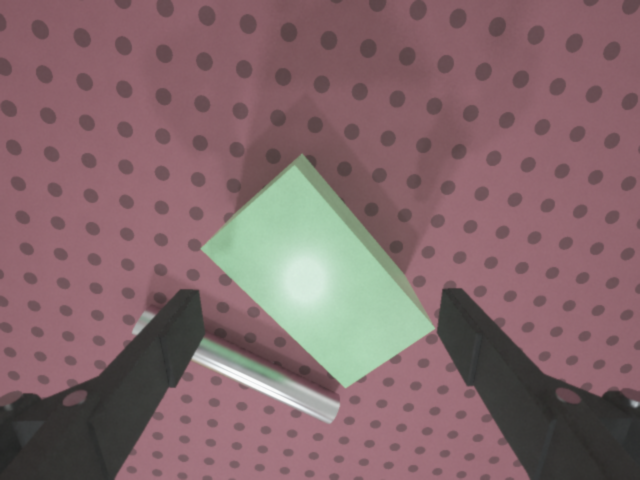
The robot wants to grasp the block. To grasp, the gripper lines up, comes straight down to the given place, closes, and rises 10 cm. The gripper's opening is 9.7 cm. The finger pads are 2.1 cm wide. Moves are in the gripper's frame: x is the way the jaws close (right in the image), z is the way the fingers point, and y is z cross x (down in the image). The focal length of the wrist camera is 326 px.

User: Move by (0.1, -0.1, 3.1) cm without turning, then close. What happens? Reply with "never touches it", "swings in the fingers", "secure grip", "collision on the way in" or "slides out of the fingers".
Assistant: secure grip
